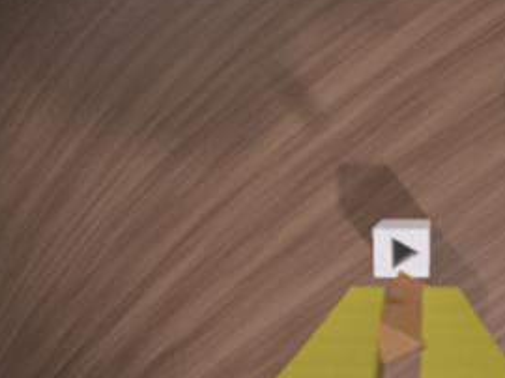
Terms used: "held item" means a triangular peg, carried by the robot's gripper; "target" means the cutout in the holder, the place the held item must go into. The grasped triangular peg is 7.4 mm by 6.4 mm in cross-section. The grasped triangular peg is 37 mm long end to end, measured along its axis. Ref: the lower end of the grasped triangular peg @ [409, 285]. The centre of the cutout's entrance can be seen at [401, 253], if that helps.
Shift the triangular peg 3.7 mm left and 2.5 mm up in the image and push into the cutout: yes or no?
Yes. It's already straight, so go ahead.

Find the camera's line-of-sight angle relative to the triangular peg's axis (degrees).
14

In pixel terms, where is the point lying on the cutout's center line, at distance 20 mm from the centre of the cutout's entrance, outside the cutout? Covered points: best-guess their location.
[394, 268]

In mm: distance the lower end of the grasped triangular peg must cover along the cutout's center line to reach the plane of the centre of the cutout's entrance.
Hard to tell from nearly end-on: about 14 to 28 mm. A look from the side would settle it.

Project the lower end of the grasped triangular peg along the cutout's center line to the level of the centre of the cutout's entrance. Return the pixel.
[415, 262]

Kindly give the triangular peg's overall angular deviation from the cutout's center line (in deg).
0
